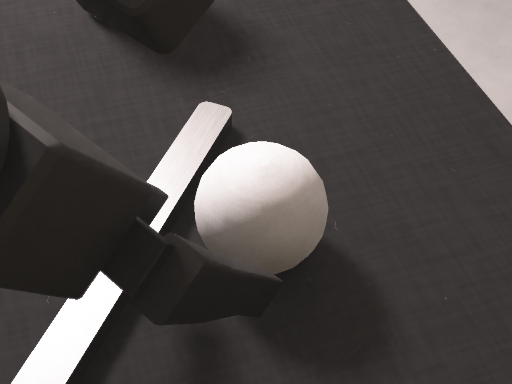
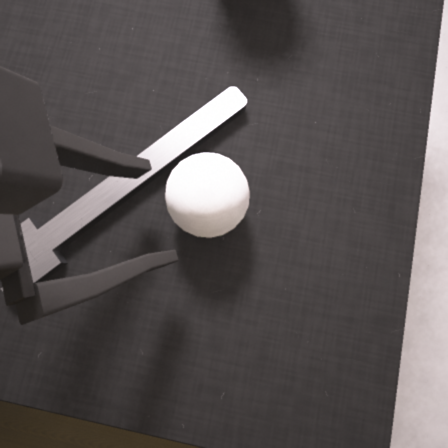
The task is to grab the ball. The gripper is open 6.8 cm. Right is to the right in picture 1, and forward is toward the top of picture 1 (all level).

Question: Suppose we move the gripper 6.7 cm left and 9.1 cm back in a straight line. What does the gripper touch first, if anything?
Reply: Nothing
